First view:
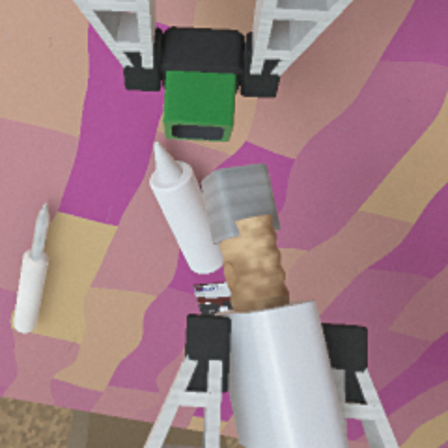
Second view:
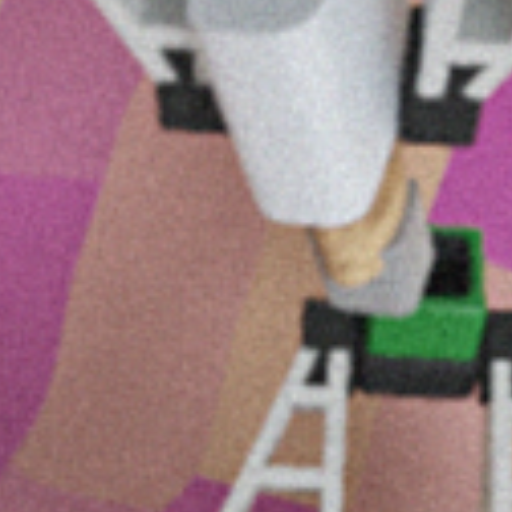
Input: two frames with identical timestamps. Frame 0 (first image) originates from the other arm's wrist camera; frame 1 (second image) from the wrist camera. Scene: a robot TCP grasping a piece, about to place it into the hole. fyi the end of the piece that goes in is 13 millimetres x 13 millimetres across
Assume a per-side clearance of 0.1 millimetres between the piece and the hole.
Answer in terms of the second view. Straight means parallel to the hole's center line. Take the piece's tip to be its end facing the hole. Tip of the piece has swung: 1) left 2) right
2
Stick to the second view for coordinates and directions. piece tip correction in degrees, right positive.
-14
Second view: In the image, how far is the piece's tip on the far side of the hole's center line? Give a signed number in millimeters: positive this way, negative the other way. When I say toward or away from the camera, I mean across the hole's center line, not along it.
-14.0
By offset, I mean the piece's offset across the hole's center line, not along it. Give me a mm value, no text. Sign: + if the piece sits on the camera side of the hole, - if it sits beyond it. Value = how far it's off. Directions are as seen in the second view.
14.0
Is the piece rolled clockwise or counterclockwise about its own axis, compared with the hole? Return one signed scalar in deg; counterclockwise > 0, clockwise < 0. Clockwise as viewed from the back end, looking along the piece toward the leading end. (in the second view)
-15
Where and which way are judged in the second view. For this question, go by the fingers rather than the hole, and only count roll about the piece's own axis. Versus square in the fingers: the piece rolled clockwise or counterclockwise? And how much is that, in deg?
15° clockwise
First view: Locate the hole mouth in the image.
[197, 132]
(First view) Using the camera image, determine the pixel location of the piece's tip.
[232, 172]
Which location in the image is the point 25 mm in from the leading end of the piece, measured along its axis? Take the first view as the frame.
[255, 283]
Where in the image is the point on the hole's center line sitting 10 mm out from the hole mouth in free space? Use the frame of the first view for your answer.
[195, 171]
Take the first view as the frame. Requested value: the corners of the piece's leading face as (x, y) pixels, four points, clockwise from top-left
[199, 182], [215, 169], [268, 162], [248, 175]
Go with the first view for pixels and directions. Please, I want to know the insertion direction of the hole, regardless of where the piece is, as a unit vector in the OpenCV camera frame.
[0.07, -0.98, 0.16]
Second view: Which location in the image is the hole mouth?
[430, 264]
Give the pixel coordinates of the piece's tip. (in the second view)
[381, 277]
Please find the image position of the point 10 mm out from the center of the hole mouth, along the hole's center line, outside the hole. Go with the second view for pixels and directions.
[438, 221]
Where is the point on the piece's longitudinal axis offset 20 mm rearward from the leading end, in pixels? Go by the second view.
[355, 182]
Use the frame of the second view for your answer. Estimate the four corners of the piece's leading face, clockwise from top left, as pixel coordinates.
[352, 239], [434, 248], [412, 318], [327, 307]
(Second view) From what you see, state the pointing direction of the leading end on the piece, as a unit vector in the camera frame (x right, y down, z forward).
[0.24, 0.56, 0.79]
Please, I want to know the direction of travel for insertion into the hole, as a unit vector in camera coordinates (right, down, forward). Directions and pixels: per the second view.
[-0.01, 0.58, 0.82]
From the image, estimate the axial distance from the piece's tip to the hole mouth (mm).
12.4
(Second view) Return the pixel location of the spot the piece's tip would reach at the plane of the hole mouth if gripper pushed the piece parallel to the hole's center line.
[373, 329]
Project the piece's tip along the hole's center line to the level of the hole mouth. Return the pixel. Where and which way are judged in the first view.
[235, 119]
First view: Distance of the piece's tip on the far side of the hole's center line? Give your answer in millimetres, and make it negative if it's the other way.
-12.8
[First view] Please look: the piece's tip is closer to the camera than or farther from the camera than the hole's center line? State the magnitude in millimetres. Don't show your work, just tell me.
12.8 mm closer
